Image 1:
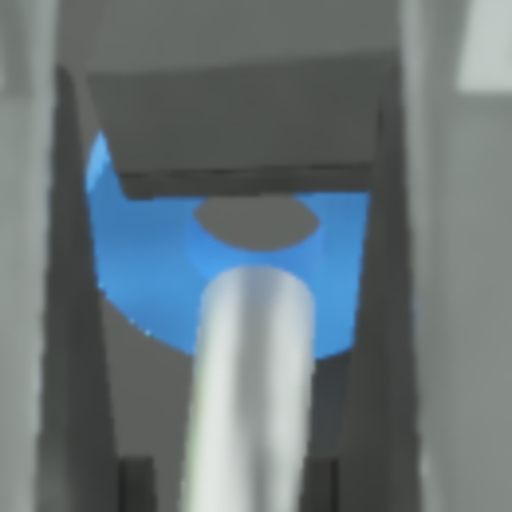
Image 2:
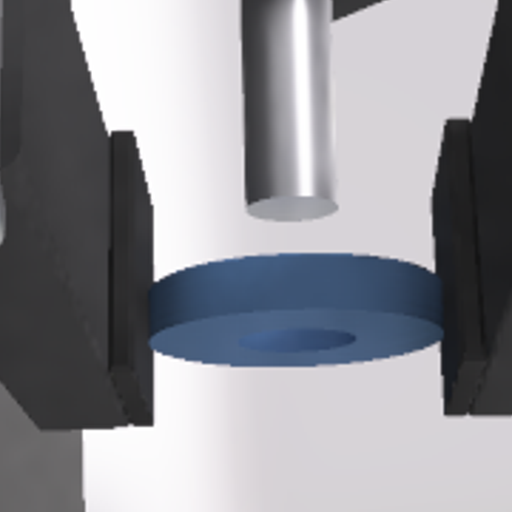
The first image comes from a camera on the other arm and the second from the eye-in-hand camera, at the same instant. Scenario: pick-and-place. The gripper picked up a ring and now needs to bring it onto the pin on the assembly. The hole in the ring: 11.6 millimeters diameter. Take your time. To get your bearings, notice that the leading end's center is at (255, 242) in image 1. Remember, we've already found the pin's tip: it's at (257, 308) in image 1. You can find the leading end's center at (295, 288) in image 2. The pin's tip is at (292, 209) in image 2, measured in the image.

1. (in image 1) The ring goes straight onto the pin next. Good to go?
Yes. It's lined up and straight, so slide it straight on.
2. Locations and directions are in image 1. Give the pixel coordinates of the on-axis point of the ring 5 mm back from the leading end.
(258, 201)
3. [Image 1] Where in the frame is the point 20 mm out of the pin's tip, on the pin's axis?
(270, 143)
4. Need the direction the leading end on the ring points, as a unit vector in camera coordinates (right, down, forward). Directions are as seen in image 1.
[-0.06, 0.79, -0.60]
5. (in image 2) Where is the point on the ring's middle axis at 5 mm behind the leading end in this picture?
(296, 338)
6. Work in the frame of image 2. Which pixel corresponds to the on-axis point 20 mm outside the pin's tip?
(298, 411)
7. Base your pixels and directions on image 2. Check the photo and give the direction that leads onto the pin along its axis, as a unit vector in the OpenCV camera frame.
[-0.03, -0.98, 0.21]
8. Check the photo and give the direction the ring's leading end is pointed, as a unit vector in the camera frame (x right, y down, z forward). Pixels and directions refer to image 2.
[-0.03, -0.98, 0.21]
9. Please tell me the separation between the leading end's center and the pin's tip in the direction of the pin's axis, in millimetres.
7.8
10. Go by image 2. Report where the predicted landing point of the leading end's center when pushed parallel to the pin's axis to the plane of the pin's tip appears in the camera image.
(292, 210)
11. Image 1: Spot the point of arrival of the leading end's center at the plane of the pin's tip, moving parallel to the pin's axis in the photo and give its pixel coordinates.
(249, 309)
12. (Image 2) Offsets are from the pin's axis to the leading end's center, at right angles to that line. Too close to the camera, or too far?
Too far.
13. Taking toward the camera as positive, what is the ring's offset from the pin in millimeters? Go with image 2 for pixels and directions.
-0.6 mm
